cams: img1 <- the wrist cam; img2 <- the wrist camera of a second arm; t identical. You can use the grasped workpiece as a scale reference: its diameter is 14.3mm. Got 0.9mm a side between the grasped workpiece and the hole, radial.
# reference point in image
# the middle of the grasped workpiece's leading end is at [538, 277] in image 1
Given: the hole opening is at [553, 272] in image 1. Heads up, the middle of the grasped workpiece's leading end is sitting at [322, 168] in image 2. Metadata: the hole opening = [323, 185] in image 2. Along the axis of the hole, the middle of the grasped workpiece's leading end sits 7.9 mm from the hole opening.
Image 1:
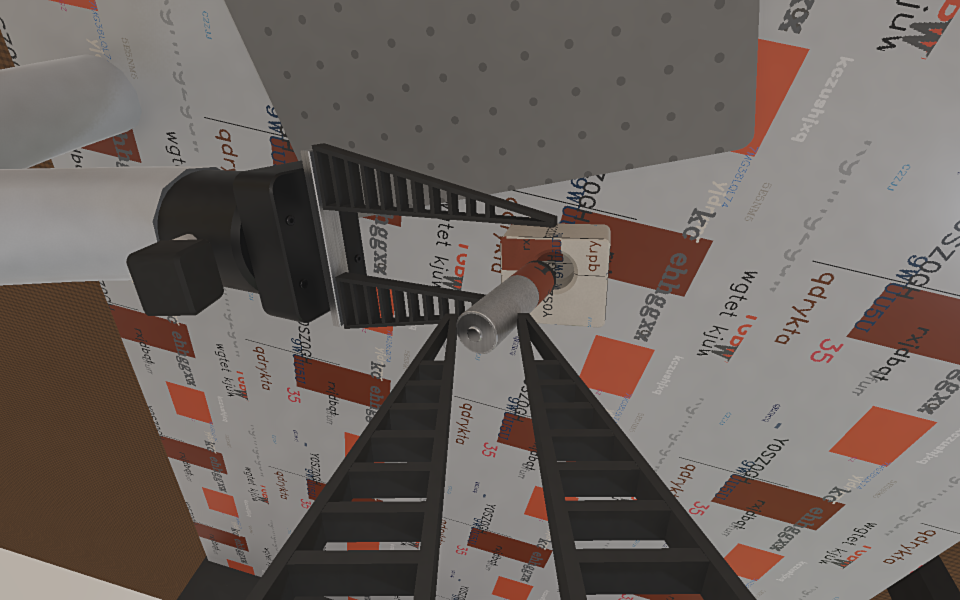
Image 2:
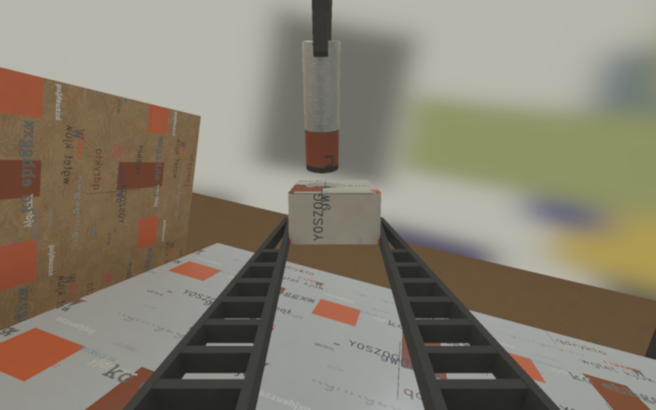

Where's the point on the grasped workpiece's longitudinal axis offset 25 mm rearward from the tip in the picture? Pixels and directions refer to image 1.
[511, 302]
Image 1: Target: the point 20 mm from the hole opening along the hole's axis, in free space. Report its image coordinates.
[547, 291]
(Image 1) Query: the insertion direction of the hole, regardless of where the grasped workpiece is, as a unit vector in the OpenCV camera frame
[0.24, -0.40, 0.88]
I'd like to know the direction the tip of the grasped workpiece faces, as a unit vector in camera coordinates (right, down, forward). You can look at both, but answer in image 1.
[0.48, -0.37, 0.80]
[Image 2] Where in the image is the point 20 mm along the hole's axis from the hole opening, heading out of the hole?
[323, 140]
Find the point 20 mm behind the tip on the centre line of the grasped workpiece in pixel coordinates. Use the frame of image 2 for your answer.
[321, 122]
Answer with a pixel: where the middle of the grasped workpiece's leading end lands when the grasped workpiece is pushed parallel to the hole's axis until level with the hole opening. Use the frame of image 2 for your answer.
[322, 186]
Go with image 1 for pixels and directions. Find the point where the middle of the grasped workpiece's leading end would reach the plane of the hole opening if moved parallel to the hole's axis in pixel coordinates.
[541, 270]
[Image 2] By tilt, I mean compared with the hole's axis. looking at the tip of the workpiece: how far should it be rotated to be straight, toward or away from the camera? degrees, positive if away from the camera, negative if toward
-15°
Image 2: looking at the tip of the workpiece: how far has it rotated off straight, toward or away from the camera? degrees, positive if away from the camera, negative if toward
+15°
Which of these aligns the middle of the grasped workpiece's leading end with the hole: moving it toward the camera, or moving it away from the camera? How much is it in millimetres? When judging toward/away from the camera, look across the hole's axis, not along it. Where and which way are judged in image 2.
away, 5 mm
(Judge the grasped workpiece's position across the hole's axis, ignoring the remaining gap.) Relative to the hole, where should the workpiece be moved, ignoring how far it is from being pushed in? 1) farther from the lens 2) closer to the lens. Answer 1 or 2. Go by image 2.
1
